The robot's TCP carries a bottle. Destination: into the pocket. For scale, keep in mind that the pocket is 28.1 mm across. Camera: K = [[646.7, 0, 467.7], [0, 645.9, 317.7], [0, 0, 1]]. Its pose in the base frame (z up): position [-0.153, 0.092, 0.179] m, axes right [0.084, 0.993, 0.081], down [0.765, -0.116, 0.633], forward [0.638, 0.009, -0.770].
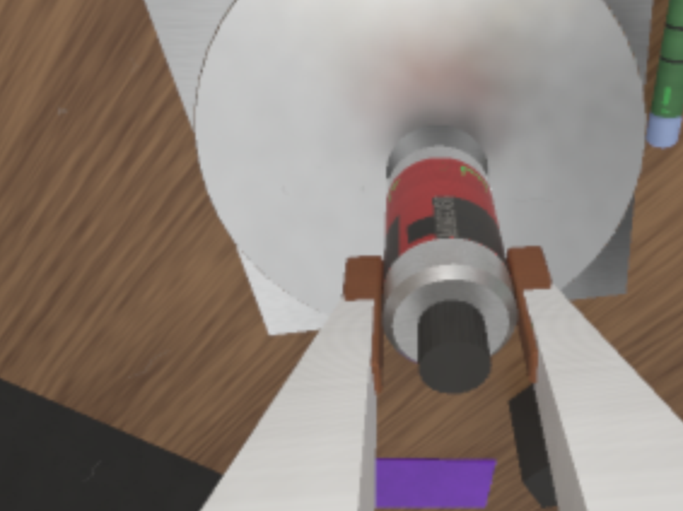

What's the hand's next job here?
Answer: It's lined up and straight, so slide it straight in.

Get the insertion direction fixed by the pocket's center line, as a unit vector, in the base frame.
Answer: [0.00, 0.00, -1.00]

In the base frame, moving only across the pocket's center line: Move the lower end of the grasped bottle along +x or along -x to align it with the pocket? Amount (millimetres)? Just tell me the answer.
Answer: +x, 0.1 mm

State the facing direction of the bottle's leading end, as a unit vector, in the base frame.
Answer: [0.00, 0.00, -1.00]

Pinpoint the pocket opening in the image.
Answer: [437, 173]

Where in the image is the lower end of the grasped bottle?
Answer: [438, 191]

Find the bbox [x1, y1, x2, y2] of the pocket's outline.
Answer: [386, 124, 488, 218]

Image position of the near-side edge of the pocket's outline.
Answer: [433, 125]

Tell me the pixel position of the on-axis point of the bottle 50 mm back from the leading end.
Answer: [449, 309]

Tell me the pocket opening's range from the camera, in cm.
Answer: 18.2 cm

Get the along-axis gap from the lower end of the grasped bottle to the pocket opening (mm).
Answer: 9.9 mm

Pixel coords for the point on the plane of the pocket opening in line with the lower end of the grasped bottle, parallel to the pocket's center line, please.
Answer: [436, 173]
